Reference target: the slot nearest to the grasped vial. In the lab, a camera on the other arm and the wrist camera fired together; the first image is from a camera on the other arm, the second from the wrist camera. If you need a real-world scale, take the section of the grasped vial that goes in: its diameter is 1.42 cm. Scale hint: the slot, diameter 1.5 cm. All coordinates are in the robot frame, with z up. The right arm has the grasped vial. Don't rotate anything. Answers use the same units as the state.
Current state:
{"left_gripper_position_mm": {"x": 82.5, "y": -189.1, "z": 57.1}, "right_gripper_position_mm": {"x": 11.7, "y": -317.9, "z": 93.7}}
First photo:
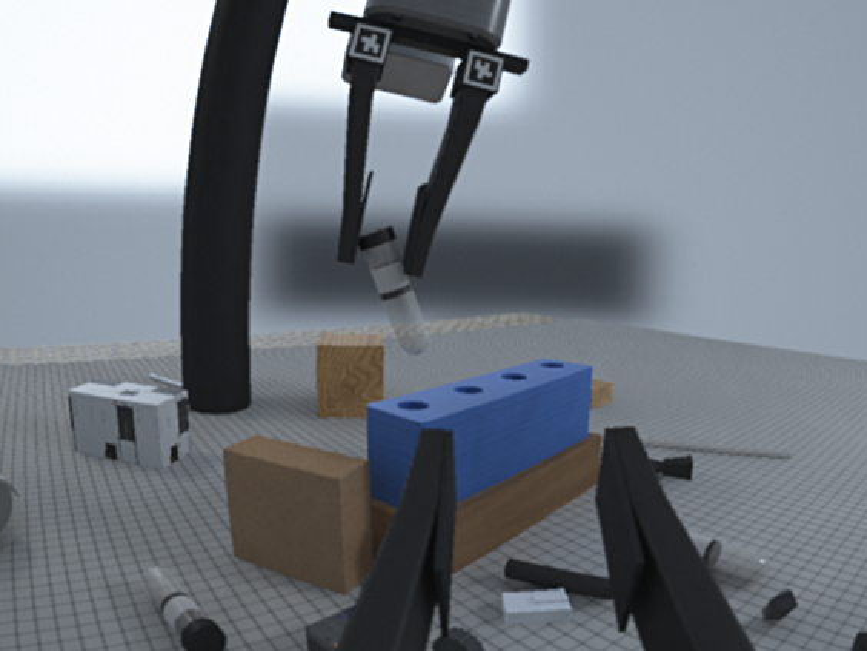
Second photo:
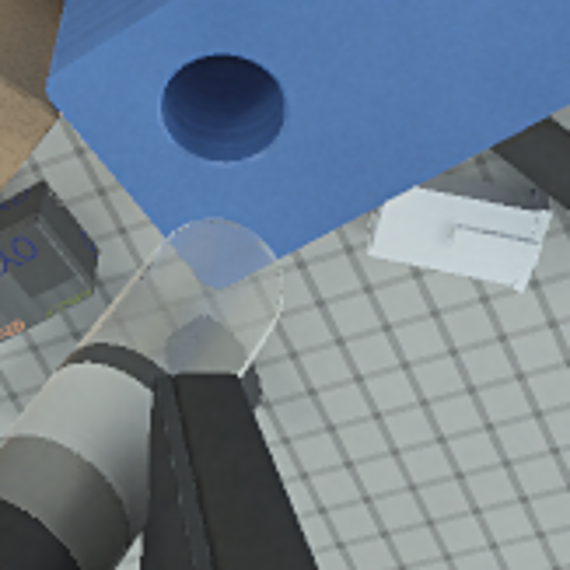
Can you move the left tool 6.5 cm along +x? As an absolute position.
{"x": 147.5, "y": -189.1, "z": 57.1}
